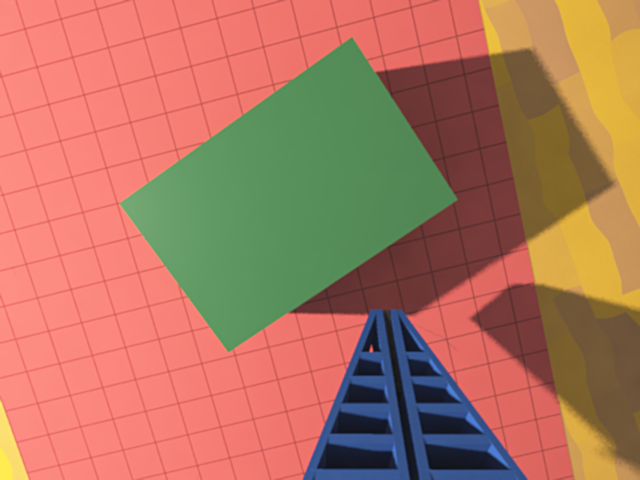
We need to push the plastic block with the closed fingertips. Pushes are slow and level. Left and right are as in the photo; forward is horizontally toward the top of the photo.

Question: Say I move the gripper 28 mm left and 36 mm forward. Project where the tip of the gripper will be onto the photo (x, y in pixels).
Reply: (295, 209)

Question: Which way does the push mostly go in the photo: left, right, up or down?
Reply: up

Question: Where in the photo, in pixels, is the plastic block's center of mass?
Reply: (292, 199)

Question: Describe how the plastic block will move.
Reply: It slides along with almost no turn.

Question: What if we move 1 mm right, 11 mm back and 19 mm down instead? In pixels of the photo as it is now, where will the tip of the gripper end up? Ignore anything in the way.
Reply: (378, 338)
